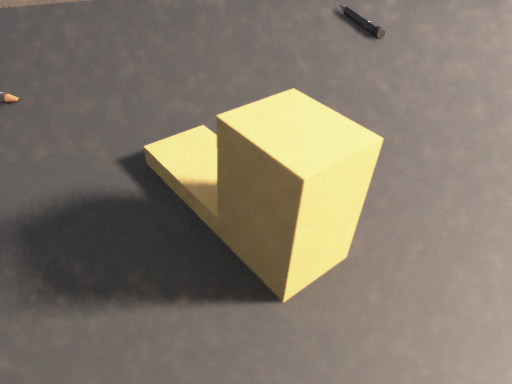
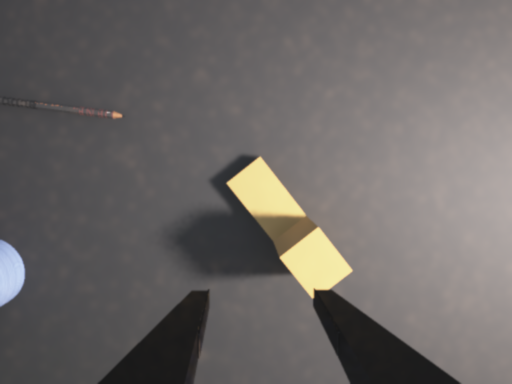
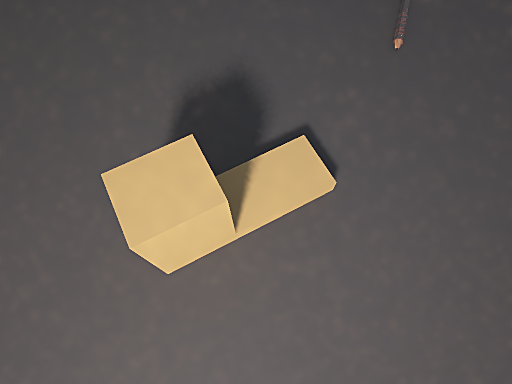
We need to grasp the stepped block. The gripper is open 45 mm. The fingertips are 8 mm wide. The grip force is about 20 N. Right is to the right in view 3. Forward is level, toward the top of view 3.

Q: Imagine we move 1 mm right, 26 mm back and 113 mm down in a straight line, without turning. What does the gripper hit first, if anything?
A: Nothing
